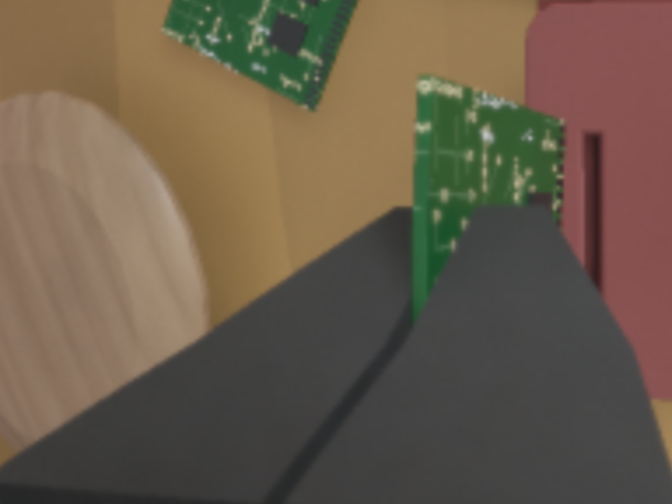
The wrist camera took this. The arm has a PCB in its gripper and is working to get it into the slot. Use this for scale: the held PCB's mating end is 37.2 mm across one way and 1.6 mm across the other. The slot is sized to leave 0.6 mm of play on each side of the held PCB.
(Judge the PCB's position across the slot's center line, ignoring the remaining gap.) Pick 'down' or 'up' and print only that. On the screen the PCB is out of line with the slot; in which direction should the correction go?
down
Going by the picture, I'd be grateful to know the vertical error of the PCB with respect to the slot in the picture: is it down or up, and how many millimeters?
Up, 5 mm
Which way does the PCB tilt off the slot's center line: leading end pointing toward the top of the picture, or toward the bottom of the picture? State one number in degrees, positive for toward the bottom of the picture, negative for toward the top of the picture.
10.5
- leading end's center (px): [556, 245]
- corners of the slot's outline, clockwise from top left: [582, 134], [599, 135], [601, 358], [585, 357]
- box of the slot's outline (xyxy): [582, 134, 601, 358]
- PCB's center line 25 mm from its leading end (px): [508, 252]
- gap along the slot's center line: 19 mm
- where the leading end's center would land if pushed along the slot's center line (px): [592, 221]
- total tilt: 11.7°
